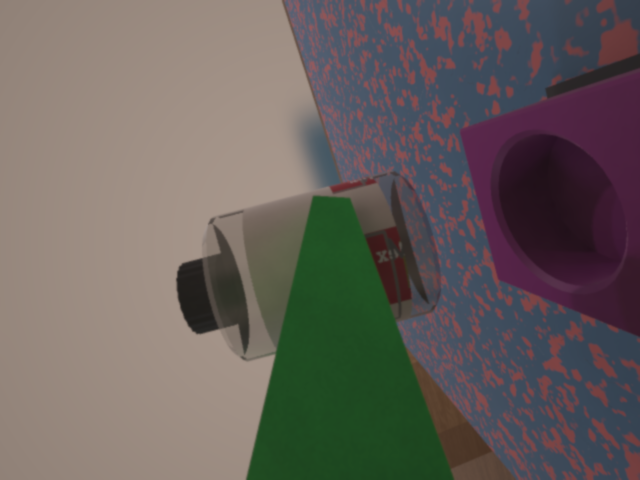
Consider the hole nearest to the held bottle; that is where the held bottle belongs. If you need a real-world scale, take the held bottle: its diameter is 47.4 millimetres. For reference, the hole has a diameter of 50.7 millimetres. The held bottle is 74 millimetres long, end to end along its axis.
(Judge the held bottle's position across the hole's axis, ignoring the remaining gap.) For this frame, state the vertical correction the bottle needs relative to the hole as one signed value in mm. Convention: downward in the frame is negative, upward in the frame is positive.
-7 mm
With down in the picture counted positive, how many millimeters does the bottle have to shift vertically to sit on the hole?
7 mm
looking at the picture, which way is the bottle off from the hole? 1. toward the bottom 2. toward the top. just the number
2
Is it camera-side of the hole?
No.
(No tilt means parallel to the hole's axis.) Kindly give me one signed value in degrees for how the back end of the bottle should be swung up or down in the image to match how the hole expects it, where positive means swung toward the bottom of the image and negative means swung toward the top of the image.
+6°
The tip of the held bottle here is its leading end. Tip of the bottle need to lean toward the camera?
No
